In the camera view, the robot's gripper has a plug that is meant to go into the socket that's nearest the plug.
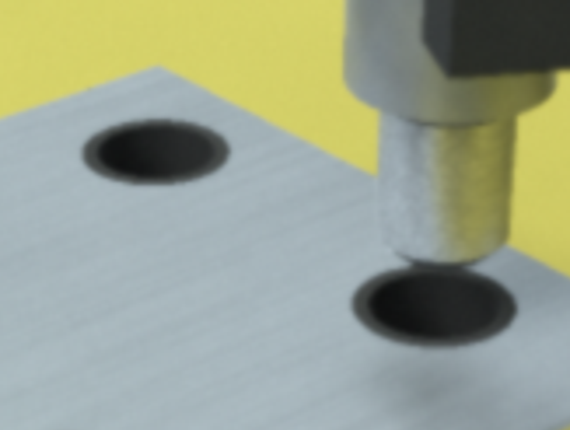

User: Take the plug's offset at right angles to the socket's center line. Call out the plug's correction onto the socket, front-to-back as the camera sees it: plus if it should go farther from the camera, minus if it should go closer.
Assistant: +1.7 mm
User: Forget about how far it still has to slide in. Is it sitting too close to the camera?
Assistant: Yes
